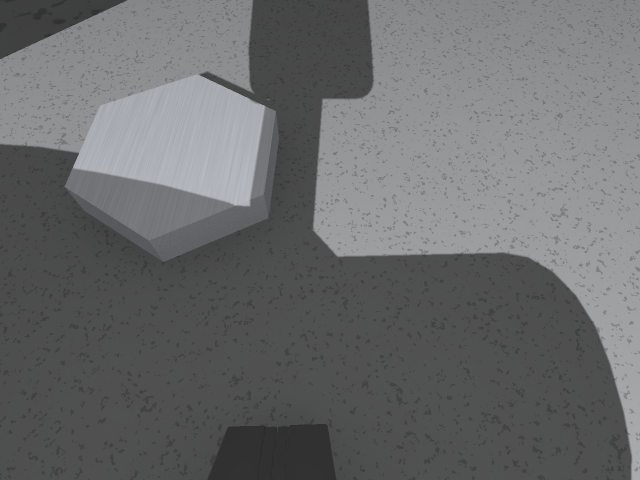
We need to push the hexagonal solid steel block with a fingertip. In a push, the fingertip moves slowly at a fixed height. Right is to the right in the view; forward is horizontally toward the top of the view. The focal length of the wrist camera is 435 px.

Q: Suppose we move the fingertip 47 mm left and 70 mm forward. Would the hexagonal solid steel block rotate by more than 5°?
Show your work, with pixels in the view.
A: The push goes from (278, 443) to (141, 199).
In the view, it goes mostly up.
The center of mass is at (181, 160).
The push's line passes left of the center of mass.
Pushing up, left of the center of mass, turns it clockwise.
Answer: Yes
